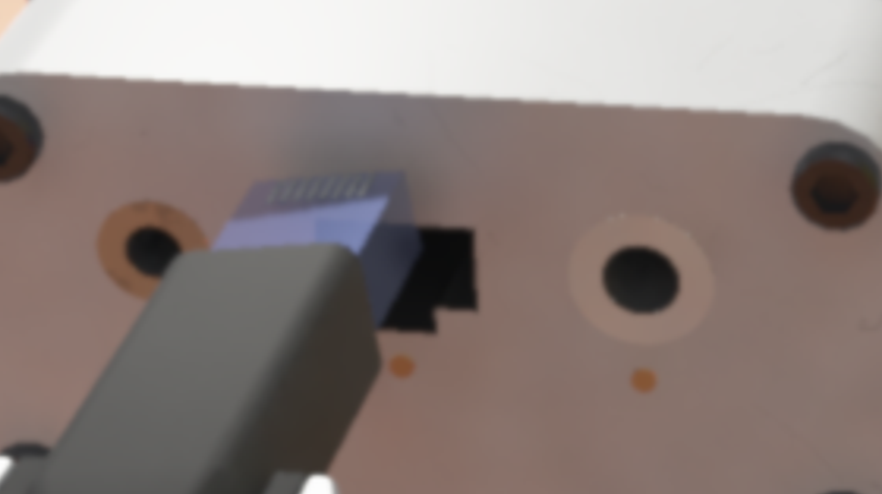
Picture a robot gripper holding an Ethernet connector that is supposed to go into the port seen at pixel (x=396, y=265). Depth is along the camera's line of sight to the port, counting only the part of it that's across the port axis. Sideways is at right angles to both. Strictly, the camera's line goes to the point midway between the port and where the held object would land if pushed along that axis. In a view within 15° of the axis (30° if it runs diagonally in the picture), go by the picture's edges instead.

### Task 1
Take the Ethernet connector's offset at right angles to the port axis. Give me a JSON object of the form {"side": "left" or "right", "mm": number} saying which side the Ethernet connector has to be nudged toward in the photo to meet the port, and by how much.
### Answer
{"side": "right", "mm": 5.8}
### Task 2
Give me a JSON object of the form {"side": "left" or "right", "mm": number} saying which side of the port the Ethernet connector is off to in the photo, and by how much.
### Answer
{"side": "left", "mm": 5.8}
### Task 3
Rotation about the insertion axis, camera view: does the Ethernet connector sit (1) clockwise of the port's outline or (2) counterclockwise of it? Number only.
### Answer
2
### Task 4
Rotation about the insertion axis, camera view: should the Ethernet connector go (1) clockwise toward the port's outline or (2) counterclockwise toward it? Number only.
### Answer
1
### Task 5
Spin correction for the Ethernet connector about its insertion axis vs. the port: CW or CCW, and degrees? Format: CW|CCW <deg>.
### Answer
CW 8
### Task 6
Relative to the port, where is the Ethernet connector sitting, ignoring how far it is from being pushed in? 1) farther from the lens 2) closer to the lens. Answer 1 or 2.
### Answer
2
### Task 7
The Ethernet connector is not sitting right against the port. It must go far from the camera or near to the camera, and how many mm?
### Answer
Far from the camera, by 3.4 mm.
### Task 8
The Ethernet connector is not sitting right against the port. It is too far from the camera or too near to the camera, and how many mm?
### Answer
Too near to the camera, by 3.4 mm.
